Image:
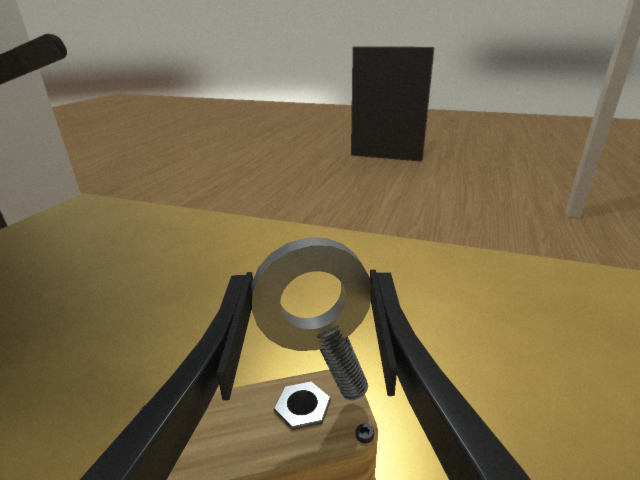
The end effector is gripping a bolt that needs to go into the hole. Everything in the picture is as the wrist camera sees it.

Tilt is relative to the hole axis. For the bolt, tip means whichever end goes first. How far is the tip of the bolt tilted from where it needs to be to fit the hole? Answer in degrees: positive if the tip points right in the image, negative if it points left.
+19°
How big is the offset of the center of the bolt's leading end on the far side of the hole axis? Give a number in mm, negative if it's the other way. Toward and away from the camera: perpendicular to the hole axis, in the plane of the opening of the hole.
0.3
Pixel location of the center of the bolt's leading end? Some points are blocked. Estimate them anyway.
(355, 388)
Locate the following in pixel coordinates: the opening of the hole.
(302, 402)
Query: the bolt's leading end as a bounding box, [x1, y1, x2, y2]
[341, 377, 368, 400]
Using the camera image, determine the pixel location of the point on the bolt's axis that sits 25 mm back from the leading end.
(330, 335)
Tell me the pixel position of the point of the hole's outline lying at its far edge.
(303, 390)
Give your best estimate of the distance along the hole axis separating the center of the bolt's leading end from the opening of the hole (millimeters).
5.7 mm
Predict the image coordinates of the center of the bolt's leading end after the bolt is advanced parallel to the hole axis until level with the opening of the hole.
(354, 400)
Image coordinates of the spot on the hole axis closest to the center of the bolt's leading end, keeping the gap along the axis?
(301, 390)
